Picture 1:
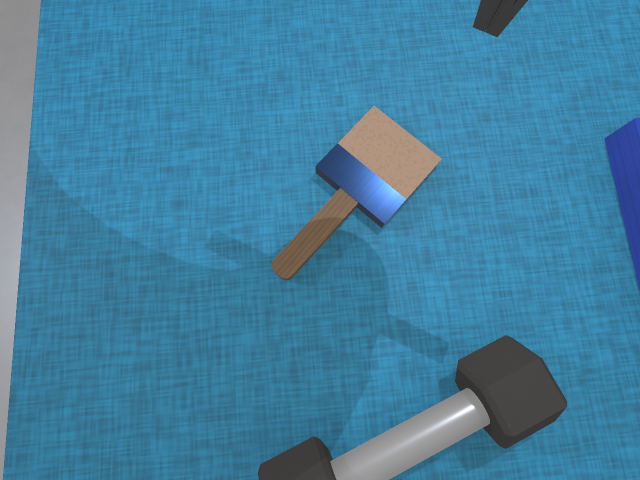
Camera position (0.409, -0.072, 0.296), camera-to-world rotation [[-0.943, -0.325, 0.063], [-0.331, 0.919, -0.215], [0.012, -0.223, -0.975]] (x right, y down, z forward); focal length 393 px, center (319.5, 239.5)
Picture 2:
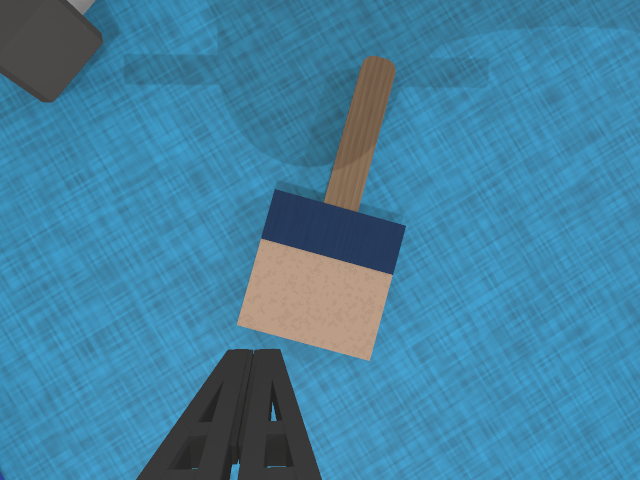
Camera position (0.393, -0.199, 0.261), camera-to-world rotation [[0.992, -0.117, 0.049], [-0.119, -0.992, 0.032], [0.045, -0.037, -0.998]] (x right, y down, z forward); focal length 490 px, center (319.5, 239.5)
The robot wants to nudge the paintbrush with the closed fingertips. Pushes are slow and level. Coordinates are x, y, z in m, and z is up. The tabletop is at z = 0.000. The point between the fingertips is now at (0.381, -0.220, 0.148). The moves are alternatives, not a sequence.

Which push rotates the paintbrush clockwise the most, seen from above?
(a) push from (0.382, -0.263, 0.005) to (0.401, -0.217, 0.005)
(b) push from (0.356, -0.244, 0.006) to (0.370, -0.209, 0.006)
(b)

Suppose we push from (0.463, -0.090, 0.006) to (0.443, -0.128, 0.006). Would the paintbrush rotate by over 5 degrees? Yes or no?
No

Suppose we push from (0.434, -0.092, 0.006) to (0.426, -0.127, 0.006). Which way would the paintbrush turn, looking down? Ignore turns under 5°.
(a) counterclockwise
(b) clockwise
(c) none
c

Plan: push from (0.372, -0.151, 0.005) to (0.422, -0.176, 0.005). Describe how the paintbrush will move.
It slides, and turns clockwise by about 15° (seen from above).

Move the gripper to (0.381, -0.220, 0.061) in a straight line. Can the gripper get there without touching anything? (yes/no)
yes

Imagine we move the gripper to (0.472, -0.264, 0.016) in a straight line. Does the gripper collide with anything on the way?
No

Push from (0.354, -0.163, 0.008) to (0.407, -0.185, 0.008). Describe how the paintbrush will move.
It slides along with almost no turn.

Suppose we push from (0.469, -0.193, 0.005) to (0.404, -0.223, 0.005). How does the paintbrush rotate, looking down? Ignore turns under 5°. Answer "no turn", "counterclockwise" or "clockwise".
clockwise

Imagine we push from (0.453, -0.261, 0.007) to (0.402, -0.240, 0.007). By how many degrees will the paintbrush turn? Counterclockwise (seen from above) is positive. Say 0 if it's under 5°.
-17

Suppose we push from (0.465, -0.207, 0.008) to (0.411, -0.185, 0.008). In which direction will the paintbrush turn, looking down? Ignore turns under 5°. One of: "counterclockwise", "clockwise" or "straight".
straight
